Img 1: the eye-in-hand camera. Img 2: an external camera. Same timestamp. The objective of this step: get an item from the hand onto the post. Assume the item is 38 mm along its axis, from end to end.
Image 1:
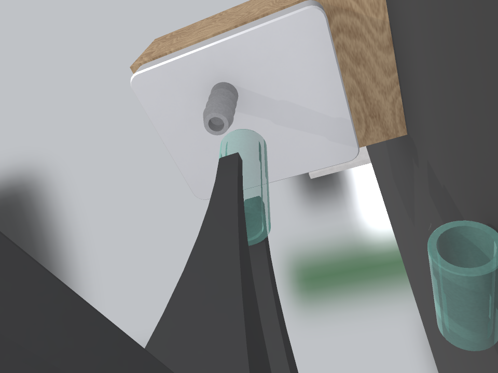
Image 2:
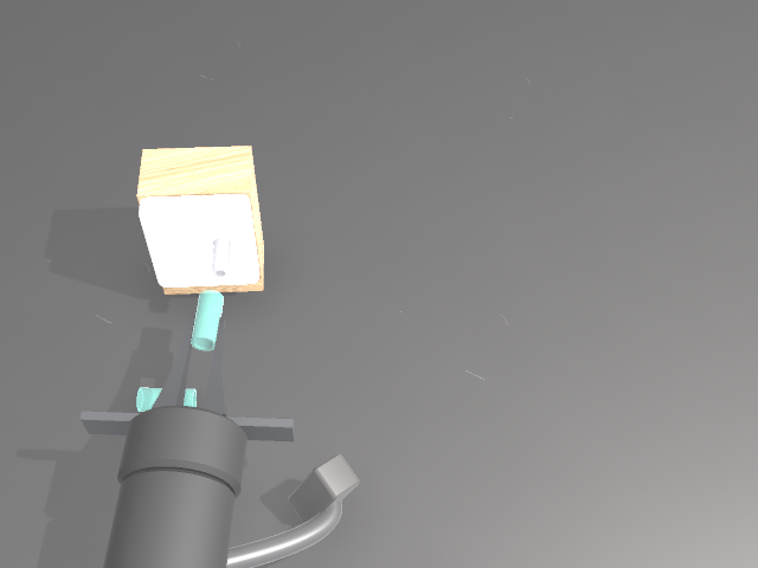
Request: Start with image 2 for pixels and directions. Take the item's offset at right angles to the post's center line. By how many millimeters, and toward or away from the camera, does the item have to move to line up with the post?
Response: 11 mm toward the camera.
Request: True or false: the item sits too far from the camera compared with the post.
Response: True
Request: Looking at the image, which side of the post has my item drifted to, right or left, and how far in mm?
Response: Left, 5 mm
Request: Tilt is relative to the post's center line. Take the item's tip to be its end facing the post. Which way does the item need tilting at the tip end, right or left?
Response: Left
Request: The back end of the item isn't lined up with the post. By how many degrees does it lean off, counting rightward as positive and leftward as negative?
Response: -5°
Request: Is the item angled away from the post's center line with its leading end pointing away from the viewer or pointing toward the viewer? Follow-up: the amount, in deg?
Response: 2° toward
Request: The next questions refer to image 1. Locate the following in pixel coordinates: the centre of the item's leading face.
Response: (243, 148)
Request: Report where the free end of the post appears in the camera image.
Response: (216, 124)
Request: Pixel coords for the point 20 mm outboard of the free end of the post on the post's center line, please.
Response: (208, 152)
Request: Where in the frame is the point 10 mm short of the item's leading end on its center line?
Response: (243, 165)
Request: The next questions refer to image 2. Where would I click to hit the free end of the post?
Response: (220, 273)
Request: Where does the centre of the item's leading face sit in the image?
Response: (211, 296)
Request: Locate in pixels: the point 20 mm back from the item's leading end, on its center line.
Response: (207, 321)
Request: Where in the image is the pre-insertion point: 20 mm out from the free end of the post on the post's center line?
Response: (219, 297)
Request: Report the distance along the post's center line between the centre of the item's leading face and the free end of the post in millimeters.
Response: 12 mm
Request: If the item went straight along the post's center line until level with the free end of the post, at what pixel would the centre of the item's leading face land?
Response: (212, 282)
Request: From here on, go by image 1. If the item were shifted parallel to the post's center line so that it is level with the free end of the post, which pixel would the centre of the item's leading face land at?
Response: (245, 131)
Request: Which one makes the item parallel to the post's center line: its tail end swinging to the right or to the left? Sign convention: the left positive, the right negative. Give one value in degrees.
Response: 4
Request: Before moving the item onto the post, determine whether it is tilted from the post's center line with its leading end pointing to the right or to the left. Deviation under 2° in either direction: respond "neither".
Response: Left
